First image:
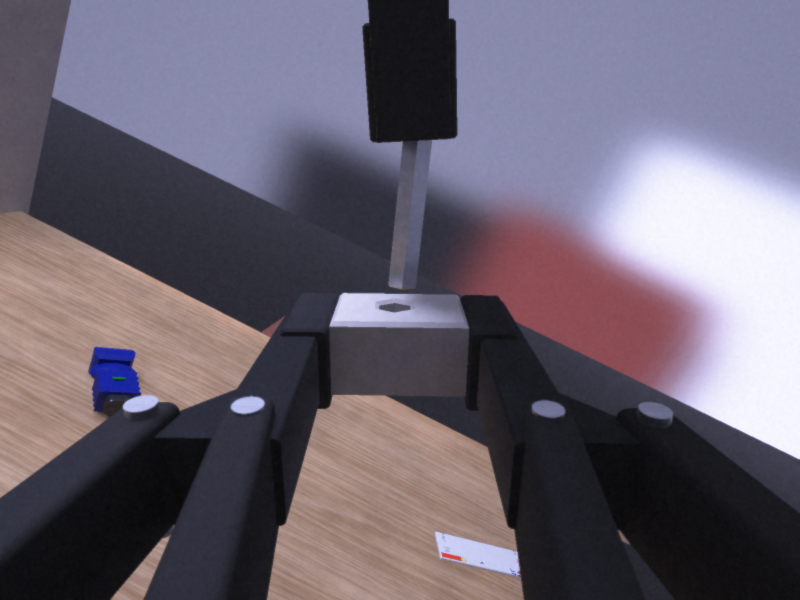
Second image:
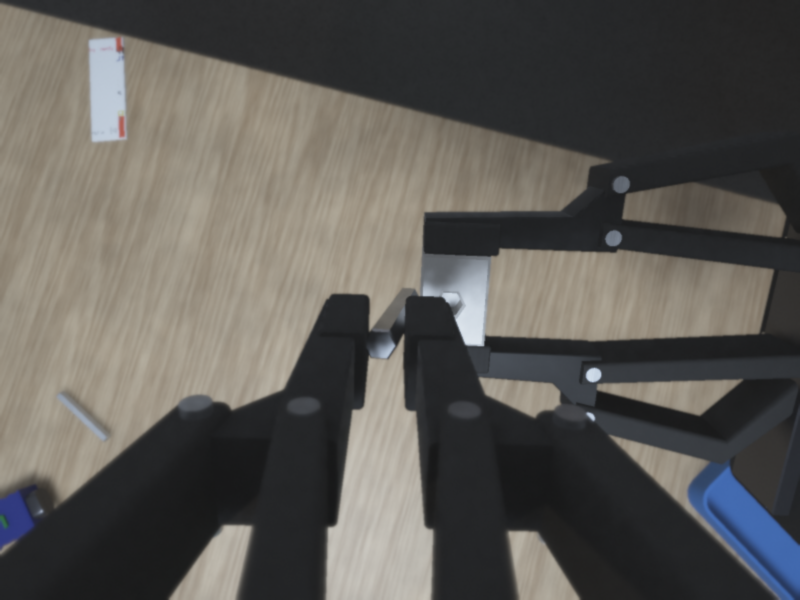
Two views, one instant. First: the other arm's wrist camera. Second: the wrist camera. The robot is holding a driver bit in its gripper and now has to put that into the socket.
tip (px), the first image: x=401, y=286
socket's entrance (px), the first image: x=394, y=305
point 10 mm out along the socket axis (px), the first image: x=395, y=260
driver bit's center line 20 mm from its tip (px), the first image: x=410, y=201
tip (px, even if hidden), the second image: x=408, y=298
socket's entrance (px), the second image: x=449, y=304
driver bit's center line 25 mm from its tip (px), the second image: x=397, y=316
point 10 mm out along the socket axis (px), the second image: x=451, y=315
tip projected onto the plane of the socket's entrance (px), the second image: x=408, y=297
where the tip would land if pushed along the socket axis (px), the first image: x=401, y=288

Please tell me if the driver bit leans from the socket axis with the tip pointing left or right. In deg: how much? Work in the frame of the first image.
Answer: 5° left

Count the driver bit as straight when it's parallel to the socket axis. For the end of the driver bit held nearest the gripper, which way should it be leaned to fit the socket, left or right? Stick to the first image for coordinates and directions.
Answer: left

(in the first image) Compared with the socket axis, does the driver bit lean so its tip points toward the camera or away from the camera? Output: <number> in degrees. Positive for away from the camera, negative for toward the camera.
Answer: -5

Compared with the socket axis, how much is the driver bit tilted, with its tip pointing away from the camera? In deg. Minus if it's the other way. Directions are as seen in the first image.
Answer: -5

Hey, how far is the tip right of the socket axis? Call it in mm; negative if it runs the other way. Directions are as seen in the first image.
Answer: 1.6

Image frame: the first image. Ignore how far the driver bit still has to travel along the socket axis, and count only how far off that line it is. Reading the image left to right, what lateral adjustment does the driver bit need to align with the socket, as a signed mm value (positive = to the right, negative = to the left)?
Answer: -1.6 mm

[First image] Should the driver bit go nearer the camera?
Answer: Yes

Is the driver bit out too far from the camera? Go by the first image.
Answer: Yes

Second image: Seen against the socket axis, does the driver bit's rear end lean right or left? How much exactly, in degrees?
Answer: 5° left

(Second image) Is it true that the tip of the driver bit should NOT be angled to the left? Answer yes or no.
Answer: no
